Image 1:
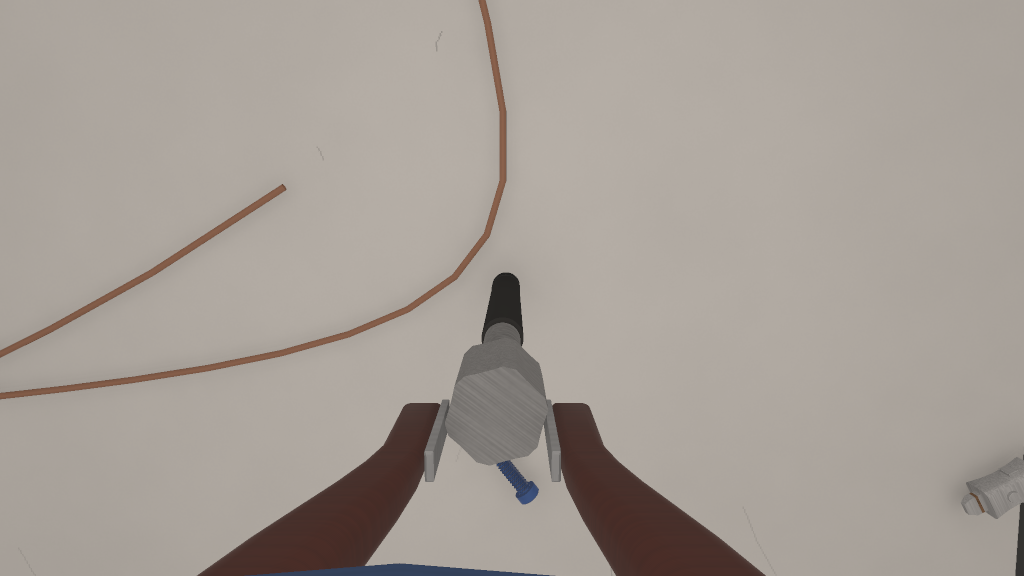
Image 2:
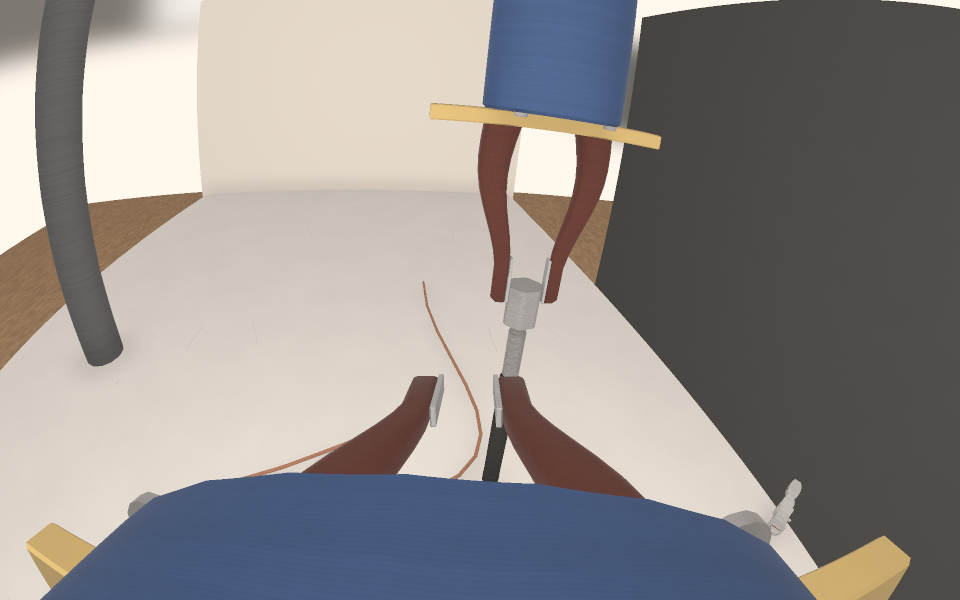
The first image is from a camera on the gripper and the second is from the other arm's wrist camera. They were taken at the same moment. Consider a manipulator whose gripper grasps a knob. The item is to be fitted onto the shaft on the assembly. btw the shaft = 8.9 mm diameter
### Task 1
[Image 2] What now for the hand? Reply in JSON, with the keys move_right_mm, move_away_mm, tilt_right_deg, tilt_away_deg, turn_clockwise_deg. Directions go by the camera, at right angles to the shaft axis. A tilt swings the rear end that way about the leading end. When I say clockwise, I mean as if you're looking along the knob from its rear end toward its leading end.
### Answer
{"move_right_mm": 0.1, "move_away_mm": 0.0, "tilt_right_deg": 0, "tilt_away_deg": 0, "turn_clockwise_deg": 0}

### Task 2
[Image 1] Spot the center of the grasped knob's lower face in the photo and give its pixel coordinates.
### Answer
(499, 379)

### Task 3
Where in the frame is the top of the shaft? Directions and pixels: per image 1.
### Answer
(500, 373)

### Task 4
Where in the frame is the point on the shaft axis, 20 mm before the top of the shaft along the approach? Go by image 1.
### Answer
(497, 408)

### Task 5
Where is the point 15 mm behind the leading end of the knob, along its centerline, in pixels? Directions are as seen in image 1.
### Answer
(497, 405)

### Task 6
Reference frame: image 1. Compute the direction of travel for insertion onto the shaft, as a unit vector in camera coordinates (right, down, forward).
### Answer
[0.00, -0.15, 0.99]

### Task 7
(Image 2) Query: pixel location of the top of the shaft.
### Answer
(518, 328)

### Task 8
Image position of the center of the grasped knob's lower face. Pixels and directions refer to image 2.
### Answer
(519, 322)

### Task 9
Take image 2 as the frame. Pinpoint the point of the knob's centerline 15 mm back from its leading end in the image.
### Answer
(523, 294)

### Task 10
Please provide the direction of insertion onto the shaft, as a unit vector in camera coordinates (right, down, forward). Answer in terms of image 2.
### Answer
[-0.10, 0.88, 0.47]

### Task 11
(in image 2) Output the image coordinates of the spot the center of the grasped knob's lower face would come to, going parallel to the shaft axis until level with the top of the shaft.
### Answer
(517, 328)

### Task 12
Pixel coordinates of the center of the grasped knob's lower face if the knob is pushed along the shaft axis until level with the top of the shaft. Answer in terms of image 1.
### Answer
(499, 373)
